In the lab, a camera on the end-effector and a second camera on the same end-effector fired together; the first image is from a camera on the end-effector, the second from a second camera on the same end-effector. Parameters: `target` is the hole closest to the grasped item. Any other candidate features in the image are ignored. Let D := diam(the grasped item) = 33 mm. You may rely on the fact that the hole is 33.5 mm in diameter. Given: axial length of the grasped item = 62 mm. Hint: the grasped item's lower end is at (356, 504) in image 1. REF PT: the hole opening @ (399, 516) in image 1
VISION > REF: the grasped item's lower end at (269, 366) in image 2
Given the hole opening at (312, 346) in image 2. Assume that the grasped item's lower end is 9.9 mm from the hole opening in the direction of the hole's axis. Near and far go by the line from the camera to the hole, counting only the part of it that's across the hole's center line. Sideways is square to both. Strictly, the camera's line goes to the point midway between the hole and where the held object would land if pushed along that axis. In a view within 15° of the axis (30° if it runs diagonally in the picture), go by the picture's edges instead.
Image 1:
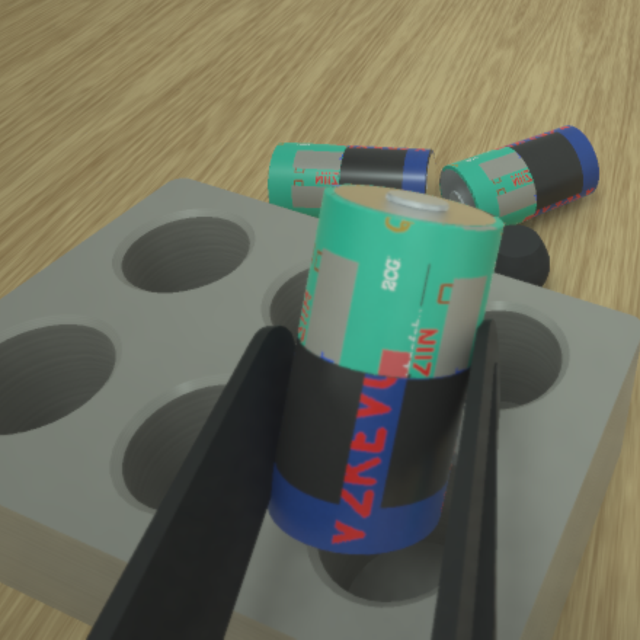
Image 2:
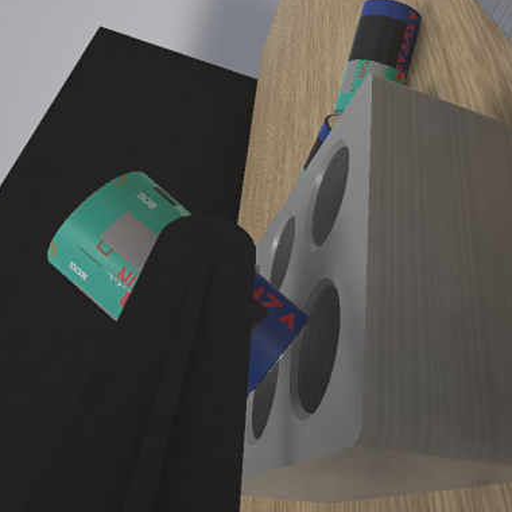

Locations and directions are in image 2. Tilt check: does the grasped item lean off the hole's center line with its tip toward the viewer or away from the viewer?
toward
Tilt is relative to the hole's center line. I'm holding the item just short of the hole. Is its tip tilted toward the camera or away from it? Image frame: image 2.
Toward the camera.
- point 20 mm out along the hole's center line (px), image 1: (391, 460)
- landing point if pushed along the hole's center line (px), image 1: (361, 530)
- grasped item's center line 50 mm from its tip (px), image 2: (129, 243)
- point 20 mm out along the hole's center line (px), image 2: (240, 332)
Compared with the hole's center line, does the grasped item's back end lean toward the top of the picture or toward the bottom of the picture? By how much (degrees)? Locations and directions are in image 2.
up, 29.5°
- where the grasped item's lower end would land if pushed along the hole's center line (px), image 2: (304, 372)
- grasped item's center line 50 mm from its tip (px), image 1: (405, 261)
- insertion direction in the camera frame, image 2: [0.92, 0.26, 0.30]
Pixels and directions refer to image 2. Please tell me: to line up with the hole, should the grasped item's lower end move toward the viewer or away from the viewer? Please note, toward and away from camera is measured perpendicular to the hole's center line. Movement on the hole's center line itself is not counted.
toward
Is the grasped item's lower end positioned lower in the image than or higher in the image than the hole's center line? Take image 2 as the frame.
lower
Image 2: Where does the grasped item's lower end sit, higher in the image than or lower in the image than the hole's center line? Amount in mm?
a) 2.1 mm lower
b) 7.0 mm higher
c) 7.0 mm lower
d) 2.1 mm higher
c
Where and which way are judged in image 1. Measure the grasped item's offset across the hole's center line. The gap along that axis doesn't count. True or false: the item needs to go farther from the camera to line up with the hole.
True
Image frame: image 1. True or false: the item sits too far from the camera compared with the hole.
False
